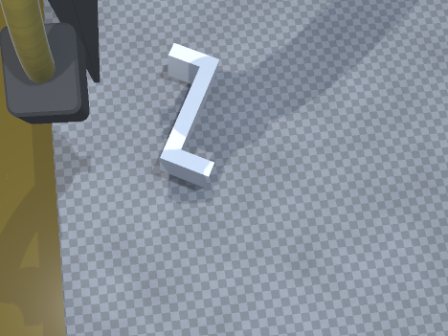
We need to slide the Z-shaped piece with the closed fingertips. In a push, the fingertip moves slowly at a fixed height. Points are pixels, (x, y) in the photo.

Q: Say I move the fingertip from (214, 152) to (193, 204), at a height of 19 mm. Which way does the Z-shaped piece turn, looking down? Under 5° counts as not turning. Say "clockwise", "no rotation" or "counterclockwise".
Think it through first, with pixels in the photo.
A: In the photo, it goes mostly down.
The center of mass is at (189, 115).
The push's line passes right of the center of mass.
Pushing down, right of the center of mass, turns it clockwise.
Answer: clockwise
